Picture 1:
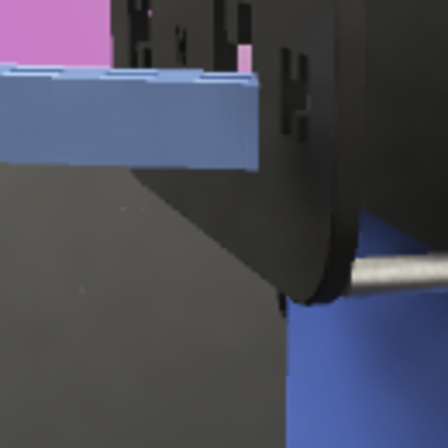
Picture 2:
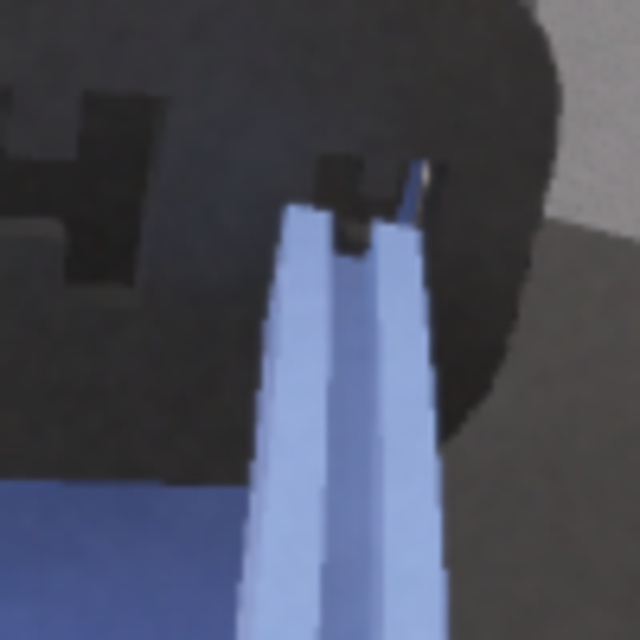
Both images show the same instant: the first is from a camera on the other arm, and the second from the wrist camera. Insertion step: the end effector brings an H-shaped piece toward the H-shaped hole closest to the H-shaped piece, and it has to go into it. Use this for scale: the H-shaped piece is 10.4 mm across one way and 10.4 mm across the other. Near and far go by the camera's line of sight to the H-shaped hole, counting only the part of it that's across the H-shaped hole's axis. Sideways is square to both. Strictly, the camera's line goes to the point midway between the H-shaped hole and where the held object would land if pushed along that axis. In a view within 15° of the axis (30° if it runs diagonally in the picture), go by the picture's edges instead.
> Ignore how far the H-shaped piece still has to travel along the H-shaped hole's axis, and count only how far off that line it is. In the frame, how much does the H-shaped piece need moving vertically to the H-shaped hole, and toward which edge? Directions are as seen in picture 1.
2.9 mm, toward the top edge

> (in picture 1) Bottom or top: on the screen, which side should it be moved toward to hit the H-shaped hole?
top

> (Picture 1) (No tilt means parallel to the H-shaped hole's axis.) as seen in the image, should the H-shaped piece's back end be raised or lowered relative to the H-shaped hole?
it should be lowered.

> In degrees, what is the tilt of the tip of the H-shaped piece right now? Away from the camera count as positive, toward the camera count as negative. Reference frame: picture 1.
-15°

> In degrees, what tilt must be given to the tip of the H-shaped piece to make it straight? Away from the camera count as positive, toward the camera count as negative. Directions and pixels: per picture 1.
+15°

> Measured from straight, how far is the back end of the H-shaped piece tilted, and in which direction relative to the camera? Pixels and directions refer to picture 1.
15°, away from the camera

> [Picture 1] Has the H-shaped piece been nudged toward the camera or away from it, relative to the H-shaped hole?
Away from it
